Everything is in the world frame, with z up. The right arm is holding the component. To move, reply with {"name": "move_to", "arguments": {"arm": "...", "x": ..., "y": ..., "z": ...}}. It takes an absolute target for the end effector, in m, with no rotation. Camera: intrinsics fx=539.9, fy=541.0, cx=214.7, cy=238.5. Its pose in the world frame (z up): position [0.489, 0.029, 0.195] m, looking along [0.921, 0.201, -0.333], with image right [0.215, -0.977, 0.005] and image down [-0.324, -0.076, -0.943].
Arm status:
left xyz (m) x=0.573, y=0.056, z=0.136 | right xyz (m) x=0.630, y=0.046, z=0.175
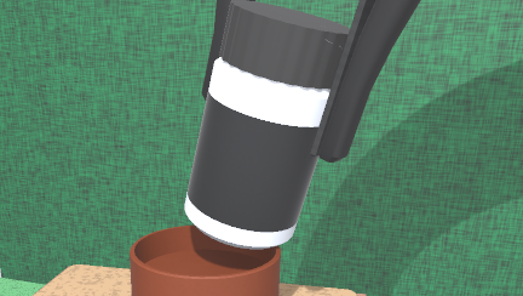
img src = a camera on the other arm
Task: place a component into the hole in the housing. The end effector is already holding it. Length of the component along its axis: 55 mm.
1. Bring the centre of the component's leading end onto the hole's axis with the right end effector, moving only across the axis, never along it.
{"name": "move_to", "arguments": {"arm": "right", "x": 0.619, "y": 0.053, "z": 0.175}}
